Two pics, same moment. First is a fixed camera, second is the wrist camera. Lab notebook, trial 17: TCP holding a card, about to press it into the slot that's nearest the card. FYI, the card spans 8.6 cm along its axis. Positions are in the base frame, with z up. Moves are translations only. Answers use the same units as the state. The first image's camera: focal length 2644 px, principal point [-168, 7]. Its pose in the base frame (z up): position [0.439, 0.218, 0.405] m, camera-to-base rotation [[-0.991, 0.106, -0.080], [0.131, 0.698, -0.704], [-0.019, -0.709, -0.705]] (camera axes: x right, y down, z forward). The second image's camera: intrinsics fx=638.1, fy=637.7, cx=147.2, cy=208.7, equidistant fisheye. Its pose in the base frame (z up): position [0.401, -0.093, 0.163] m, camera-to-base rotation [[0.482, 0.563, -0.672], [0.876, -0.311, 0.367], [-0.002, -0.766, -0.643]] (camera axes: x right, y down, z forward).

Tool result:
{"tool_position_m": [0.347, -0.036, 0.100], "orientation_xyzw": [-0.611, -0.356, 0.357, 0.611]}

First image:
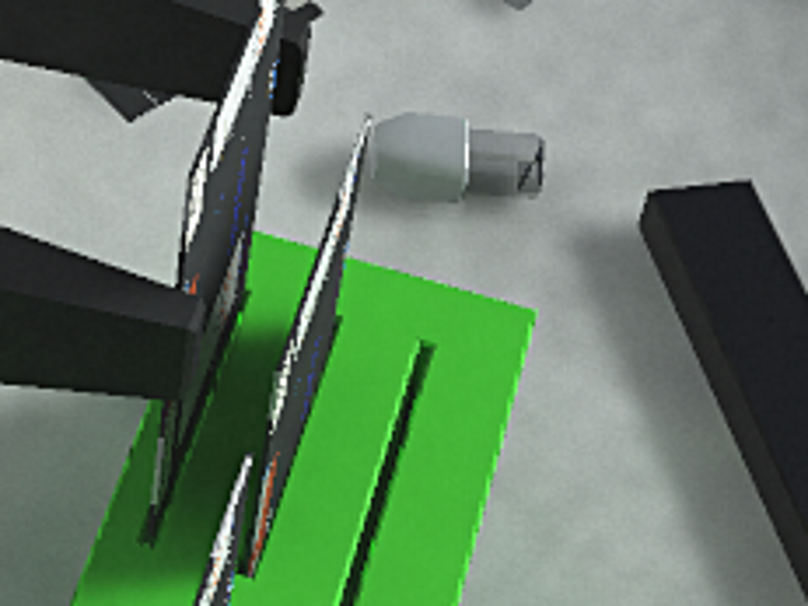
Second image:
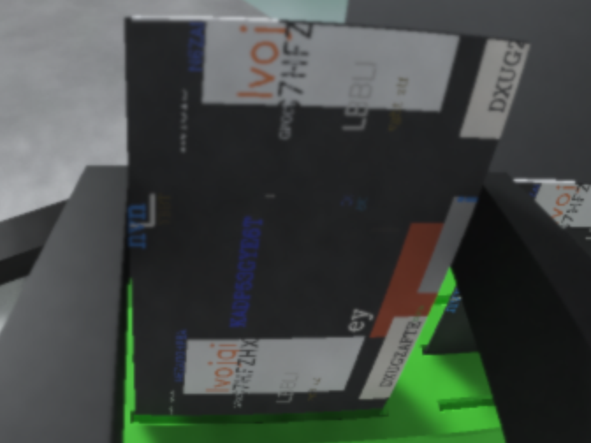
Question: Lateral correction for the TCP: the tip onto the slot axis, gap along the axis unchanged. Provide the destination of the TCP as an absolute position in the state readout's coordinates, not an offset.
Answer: [0.347, -0.036, 0.100]
